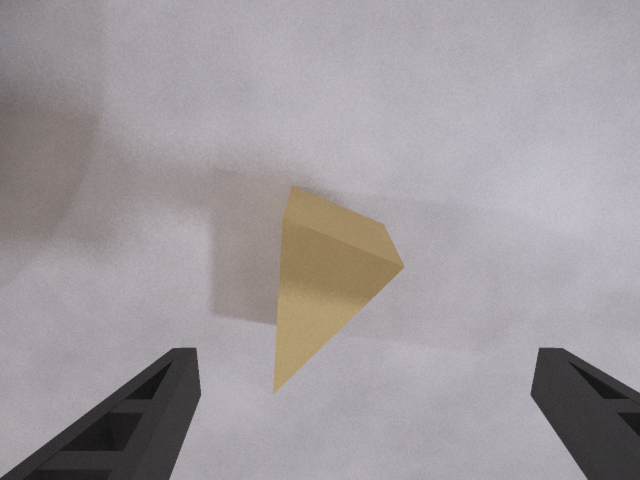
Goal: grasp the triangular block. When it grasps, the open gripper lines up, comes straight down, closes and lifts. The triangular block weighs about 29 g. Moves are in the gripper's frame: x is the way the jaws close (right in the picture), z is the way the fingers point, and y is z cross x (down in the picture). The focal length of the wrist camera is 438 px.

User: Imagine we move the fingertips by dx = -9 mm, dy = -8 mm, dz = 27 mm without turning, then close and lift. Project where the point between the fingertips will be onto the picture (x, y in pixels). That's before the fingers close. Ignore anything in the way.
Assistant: (321, 284)

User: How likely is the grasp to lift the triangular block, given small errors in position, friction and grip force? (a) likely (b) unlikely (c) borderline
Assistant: c
